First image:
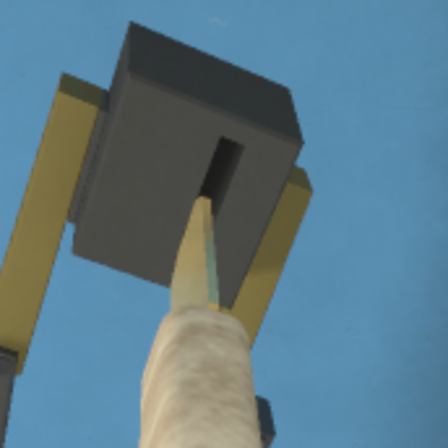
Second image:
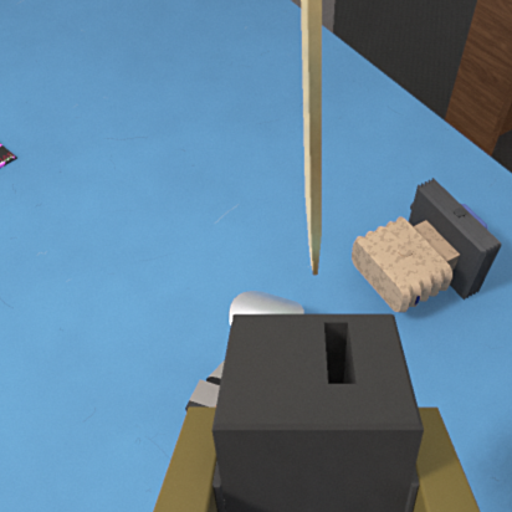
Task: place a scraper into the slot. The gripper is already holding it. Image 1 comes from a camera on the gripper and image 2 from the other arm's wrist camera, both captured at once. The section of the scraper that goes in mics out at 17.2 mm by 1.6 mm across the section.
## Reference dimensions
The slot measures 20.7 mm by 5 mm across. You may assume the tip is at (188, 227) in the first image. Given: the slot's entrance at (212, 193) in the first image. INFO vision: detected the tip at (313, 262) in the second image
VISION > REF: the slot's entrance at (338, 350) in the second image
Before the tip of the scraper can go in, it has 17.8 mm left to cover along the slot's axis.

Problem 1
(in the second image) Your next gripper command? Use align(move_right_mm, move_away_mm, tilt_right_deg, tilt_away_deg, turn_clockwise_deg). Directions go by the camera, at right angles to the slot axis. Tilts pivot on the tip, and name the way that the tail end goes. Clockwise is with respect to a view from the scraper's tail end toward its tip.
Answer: align(5.2, 0.9, 2, -2, 2)
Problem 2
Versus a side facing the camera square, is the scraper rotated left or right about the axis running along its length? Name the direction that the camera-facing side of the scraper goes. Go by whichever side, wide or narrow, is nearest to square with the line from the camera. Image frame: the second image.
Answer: Right
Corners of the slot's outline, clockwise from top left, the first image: (220, 135), (245, 145), (205, 246), (181, 238)
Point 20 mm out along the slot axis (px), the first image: (217, 240)
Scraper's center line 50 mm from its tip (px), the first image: (194, 365)
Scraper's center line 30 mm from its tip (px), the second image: (310, 26)
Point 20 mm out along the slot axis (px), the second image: (345, 248)
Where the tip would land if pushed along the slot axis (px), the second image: (311, 352)
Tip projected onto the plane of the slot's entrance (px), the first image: (186, 186)
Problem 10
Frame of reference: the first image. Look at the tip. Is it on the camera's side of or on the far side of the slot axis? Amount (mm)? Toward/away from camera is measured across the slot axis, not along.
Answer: Camera's side, 2 mm
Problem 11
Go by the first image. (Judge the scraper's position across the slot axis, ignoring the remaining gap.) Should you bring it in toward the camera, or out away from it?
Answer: Out away from it
